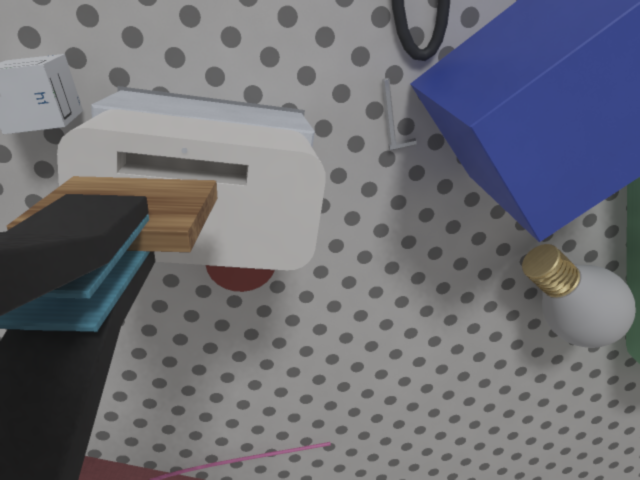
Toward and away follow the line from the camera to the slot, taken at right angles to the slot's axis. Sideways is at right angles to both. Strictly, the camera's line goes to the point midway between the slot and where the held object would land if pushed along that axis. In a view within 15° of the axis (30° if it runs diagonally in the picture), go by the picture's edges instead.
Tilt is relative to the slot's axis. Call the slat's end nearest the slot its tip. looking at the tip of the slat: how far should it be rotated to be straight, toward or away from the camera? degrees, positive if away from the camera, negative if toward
+8°

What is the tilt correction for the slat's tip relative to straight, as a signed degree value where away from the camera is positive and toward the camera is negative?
+8°

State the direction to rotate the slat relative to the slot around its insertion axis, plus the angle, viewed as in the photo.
clockwise, 7°

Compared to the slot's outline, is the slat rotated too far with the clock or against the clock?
against

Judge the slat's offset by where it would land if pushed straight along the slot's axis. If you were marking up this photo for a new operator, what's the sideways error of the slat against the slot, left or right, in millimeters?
Left, 7.8 mm

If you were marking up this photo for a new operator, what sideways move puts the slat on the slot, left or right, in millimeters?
Right, 7.8 mm

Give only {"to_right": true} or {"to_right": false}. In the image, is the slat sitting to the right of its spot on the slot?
{"to_right": false}

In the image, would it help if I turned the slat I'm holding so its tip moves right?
No

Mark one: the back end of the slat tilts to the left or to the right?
left

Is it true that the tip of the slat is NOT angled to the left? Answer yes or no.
yes
